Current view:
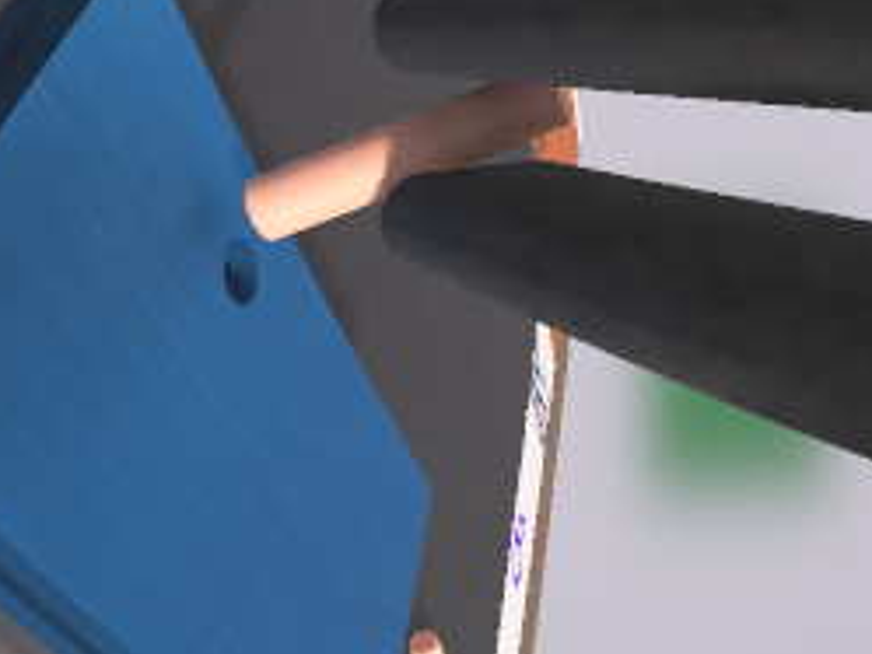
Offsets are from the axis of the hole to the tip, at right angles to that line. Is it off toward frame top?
Yes
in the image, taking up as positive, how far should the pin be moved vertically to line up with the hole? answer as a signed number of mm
-6.5 mm
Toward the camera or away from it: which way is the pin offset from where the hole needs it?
Toward
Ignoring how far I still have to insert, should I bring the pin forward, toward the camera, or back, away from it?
I should bring it back.
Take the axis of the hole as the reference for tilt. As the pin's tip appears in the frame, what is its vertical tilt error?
Tip tilted down
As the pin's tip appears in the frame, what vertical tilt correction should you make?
Tip tilted up
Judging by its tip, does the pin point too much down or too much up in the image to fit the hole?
down
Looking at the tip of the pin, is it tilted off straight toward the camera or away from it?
Toward
